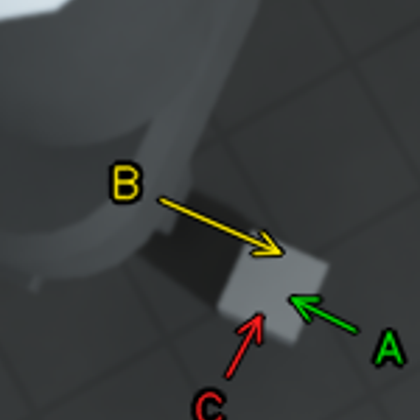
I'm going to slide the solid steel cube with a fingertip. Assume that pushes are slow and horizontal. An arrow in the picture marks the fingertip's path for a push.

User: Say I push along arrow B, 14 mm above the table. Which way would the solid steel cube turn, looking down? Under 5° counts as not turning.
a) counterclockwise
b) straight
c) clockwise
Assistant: c
